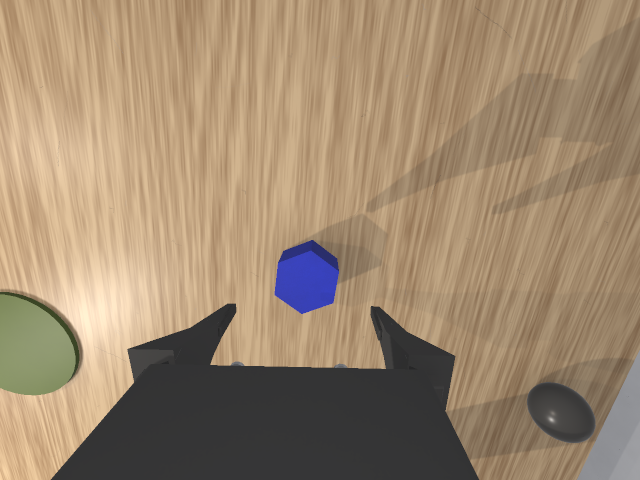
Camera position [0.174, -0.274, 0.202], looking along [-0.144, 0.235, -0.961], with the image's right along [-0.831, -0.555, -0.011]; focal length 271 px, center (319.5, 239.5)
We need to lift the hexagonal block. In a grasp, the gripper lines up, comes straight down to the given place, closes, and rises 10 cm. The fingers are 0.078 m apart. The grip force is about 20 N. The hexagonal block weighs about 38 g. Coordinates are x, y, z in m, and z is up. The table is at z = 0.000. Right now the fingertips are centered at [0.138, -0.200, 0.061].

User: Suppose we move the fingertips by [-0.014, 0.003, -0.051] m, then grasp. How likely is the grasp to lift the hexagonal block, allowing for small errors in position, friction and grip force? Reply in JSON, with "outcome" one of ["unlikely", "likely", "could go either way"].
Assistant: {"outcome": "could go either way"}
